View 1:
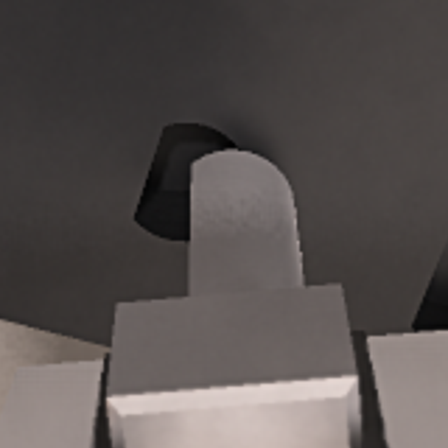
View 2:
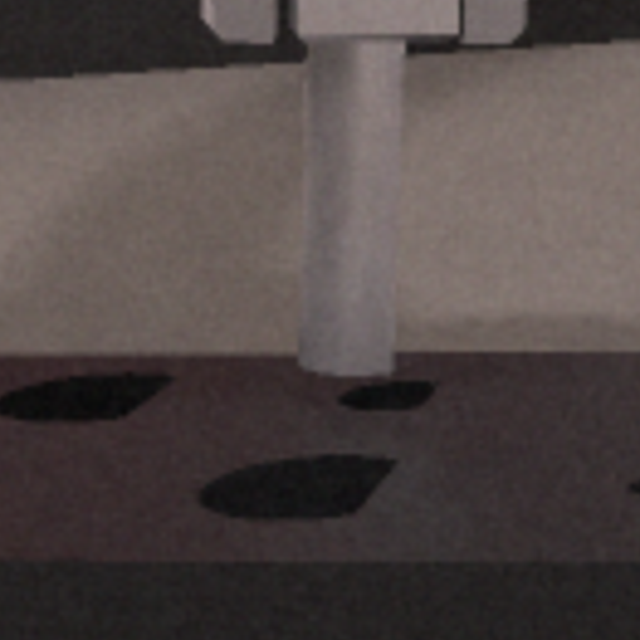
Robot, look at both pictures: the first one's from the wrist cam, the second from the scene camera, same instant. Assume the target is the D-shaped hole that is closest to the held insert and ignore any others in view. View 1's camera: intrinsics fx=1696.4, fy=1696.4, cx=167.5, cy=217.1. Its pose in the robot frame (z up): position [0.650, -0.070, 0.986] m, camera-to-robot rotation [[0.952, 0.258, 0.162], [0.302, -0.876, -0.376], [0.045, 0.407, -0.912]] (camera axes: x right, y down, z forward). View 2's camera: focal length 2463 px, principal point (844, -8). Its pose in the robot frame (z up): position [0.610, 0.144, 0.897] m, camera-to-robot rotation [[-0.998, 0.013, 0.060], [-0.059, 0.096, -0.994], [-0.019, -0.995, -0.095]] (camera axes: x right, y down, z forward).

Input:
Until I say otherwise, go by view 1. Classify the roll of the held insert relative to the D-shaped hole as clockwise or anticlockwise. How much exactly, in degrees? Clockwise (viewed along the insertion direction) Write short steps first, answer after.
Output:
Across its tip, its midline runs from (183, 212) to (280, 204)
Matched to the D-shaped hole, that would run from (185, 194) to (278, 222)
So it's rolled about 24° anticlockwise
Answer: 24° anticlockwise
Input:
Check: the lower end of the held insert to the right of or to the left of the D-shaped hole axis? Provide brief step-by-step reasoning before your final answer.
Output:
Tip at (231, 208), D-shaped hole at (184, 183)
Gap along the axis ≈ 4.2 mm
Pushed straight in, it lands at (228, 192)
Its miss has a component of 41.8 px to the right
Scale that way ≈ 9.6 px/mm
Offset = 41.8 / 9.6 = 4.4 mm
Answer: Right
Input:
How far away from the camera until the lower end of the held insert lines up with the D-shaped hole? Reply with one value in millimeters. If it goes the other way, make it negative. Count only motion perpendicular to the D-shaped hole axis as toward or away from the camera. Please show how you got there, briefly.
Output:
View 1: tip at (231, 208), D-shaped hole at (184, 183)
View 2: tip at (354, 361), D-shaped hole at (396, 395)
Let g be the gap along the axis, d the offset away from view 1's camera, and s the offset to the right in view 1
s ≈ 4.4 mm
In view 1 it looks 3.2 mm out along the axis: 0.39 g + 0.92 d - 0.03 s = 3.2
In view 2 it looks 4.3 mm out along the axis: 0.97 g + 0.24 d - 0.05 s = 4.3
Solving: g = 4.2 mm, d = 1.8 mm
Answer: -1.8
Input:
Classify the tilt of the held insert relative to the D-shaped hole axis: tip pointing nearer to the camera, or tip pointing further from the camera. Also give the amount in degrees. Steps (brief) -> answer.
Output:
If it were straight, the held insert would be seen about 24° from end-on
It's seen about 22° from end-on
Its rear end leans 24 - 22 = 2° nearer to the camera, so its tip points further from the camera
Answer: 2° further
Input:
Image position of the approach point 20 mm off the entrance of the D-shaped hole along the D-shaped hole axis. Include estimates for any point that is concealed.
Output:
(196, 266)
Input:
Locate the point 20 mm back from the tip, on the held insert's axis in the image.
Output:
(234, 291)
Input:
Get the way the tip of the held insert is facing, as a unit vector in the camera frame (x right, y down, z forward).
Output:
[0.02, -0.38, 0.92]
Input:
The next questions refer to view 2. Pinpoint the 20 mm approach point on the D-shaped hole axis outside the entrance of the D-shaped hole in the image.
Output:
(390, 225)
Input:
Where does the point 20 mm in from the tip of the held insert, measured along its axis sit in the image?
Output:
(359, 191)
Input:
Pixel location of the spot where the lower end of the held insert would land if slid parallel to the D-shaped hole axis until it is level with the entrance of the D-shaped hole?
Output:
(355, 396)
